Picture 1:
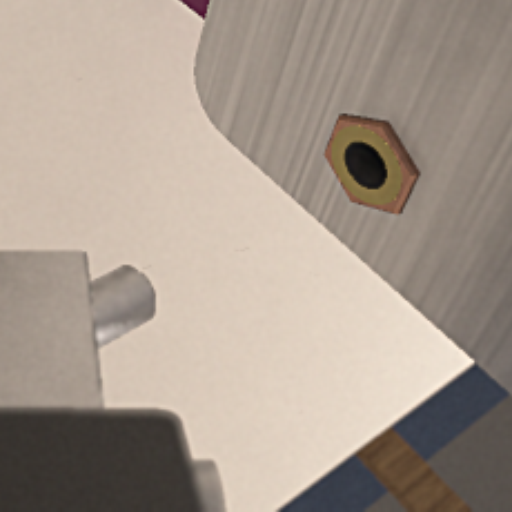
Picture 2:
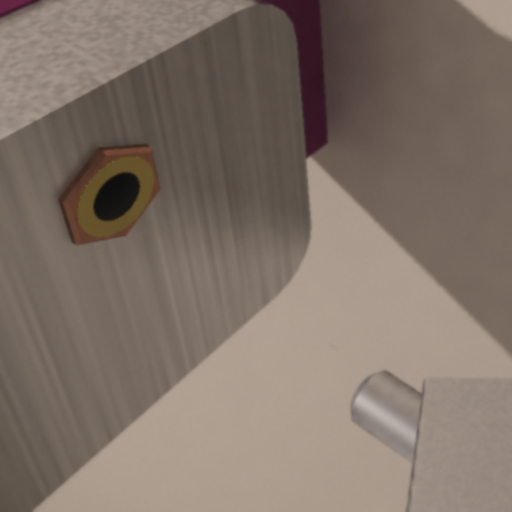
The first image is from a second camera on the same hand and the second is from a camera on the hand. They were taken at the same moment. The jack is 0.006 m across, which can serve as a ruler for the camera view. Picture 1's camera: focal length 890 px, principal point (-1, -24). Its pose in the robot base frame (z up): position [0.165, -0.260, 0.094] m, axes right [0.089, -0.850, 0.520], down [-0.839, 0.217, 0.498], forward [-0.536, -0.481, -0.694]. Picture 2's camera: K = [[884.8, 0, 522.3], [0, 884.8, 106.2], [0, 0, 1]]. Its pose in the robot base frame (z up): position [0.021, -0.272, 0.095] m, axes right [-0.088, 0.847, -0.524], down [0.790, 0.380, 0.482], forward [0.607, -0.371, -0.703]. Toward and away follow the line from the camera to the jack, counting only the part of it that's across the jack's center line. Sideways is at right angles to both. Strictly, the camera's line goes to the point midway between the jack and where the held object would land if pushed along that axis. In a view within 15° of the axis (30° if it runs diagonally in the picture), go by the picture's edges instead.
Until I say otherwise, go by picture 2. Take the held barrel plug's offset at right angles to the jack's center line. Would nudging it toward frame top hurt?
No

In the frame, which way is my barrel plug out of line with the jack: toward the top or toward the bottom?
bottom

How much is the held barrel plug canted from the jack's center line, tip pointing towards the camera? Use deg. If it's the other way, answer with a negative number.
-0.7
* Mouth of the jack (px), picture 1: (365, 165)
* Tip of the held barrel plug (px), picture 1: (142, 289)
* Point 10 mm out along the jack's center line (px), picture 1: (308, 193)
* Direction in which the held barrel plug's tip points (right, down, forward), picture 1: [0.84, -0.23, 0.50]
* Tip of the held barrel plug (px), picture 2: (364, 392)
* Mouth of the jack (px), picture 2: (117, 196)
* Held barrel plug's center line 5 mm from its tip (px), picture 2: (405, 420)
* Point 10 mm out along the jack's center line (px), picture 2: (180, 235)
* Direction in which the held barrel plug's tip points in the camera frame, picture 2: [-0.83, -0.39, 0.39]
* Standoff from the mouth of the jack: 37 mm
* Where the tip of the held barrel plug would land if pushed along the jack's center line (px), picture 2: (101, 223)
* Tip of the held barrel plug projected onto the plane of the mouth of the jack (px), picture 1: (388, 166)
